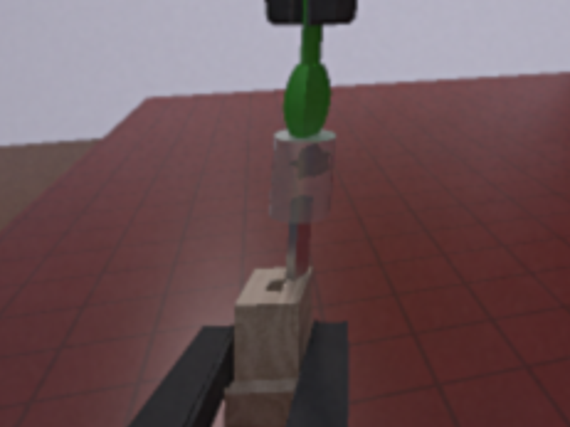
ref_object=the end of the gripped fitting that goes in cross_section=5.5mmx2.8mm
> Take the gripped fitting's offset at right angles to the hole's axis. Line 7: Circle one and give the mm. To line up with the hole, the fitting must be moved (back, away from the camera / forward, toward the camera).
Forward, toward the camera, 2 mm
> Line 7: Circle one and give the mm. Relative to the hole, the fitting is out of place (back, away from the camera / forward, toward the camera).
Back, away from the camera, 2 mm
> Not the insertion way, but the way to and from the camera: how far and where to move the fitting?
2 mm closer to the camera
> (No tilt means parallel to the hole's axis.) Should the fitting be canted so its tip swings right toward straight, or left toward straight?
Right
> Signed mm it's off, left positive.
-4 mm
